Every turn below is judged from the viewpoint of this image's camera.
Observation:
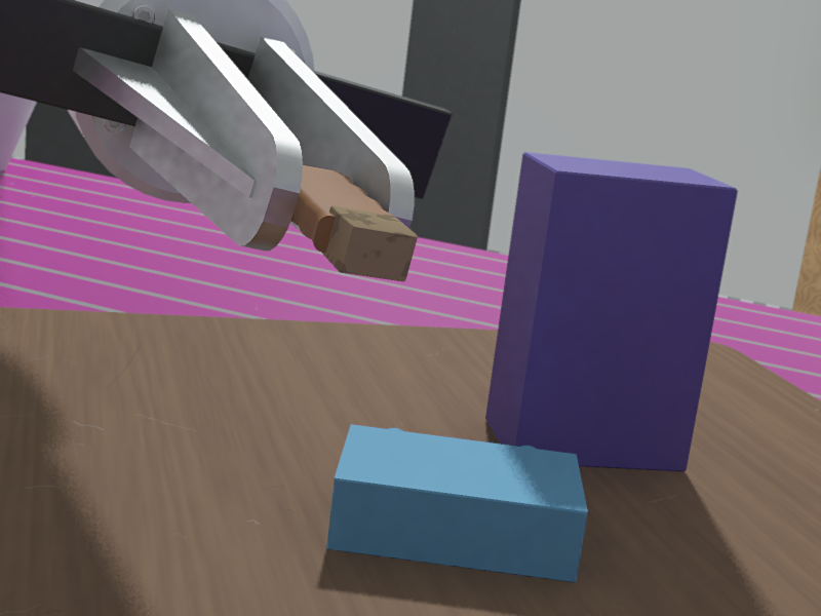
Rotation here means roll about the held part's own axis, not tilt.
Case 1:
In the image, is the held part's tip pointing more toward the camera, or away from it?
toward
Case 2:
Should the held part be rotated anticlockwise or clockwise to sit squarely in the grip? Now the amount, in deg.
4° clockwise
